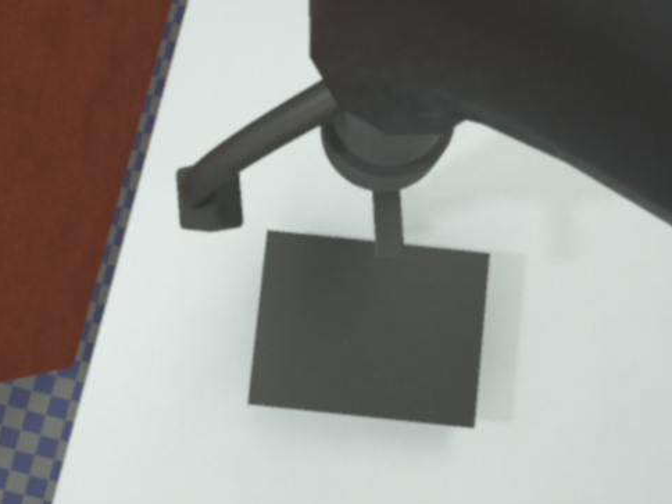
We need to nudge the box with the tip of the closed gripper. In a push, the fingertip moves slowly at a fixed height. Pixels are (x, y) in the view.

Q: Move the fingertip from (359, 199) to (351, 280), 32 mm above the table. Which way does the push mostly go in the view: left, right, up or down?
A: down

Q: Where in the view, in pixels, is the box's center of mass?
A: (367, 327)

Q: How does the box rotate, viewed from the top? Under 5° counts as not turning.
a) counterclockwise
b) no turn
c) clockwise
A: a
